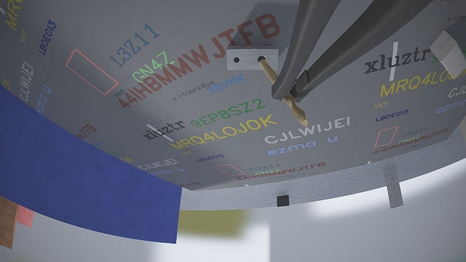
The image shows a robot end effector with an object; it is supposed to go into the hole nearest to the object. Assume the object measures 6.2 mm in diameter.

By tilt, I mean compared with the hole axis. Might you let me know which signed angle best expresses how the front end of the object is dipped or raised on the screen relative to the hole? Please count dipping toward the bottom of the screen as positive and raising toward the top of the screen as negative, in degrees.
-11°
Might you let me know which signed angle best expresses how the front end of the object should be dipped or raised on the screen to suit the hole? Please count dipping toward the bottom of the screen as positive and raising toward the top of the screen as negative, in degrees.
+11°
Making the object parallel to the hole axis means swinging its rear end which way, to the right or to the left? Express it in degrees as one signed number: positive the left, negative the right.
+15
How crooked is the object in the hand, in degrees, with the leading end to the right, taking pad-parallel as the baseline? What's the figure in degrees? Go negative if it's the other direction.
-11
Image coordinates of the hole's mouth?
[261, 59]
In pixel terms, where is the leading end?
[262, 62]
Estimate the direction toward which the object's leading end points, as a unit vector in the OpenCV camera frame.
[-0.21, -0.72, 0.66]
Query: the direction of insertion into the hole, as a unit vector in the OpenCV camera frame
[0.06, -0.58, 0.81]
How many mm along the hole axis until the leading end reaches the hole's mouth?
Hard to tell from nearly end-on: roughly 0 to 18 mm. A side view would help.
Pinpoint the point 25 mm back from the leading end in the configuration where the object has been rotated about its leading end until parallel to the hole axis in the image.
[265, 70]
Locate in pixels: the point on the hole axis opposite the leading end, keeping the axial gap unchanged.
[262, 62]
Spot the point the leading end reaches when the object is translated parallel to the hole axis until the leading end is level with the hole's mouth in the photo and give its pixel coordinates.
[261, 59]
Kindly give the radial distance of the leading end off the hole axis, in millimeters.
0.3
